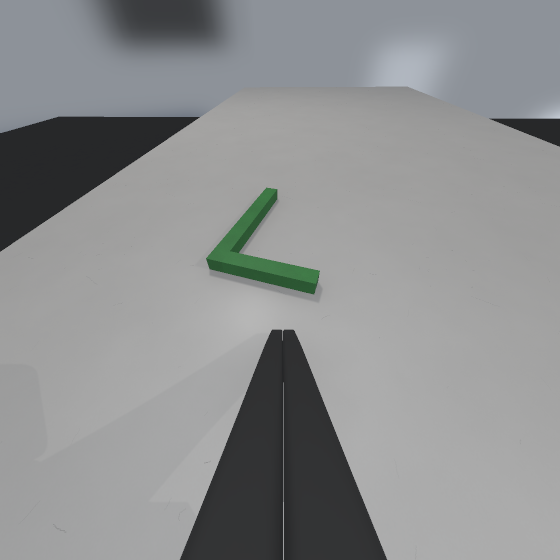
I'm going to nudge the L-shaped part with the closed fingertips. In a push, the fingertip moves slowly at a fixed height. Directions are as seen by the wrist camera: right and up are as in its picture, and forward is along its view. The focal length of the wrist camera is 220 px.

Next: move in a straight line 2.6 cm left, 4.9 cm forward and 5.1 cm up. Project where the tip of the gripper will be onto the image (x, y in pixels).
(251, 260)

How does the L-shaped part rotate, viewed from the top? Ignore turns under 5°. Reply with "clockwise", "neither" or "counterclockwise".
neither

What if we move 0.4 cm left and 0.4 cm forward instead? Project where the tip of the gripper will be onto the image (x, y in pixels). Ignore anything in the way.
(276, 334)

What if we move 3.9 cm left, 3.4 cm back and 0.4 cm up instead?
(200, 345)
